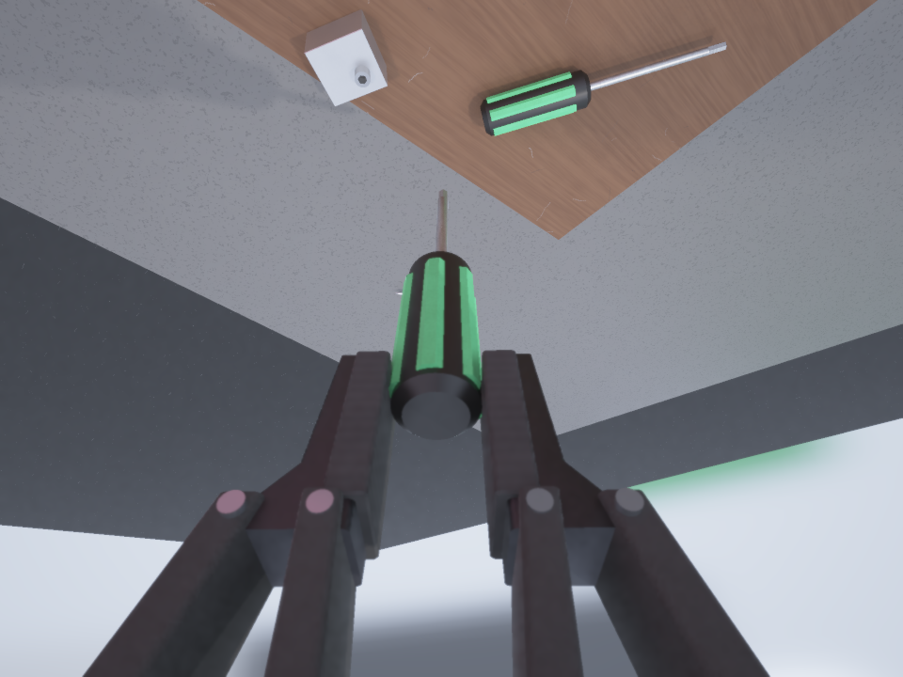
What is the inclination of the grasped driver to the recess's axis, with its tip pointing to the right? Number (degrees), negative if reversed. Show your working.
Tip at [443, 193]
50 mm back along its center line: [441, 237]
If it were straight, that would be at [454, 271]
The difference has a component of 12.3 px to the left
At about 2.4 px/mm, that's 12.3 / 2.4 = 5.1 mm
Its tail end leans asin(5.1 / 50) = 6° that way, so its tip points to the right
So: +6
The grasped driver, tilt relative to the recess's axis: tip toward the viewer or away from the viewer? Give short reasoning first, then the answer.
If it were straight, the grasped driver would be seen about 40° from end-on
It's seen about 20° from end-on
Its tail end leans 40 - 20 = 20° toward the viewer, so its tip points away from the viewer
So: away
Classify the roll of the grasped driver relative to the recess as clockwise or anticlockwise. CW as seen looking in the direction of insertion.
clockwise
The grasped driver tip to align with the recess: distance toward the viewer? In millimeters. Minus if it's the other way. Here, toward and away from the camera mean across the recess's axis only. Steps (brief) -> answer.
Tip at [443, 193], recess at [362, 79]
Gap along the axis ≈ 79.5 mm
Pushed straight in, it lands at [430, 102]
Its miss has a component of 25.0 px away from the viewer
Scale that way ≈ 1.74 px/mm
Offset = 25.0 / 1.74 = 14.4 mm
So: +14.4
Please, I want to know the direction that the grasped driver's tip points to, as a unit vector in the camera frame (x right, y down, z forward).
[0.00, -0.59, 0.81]
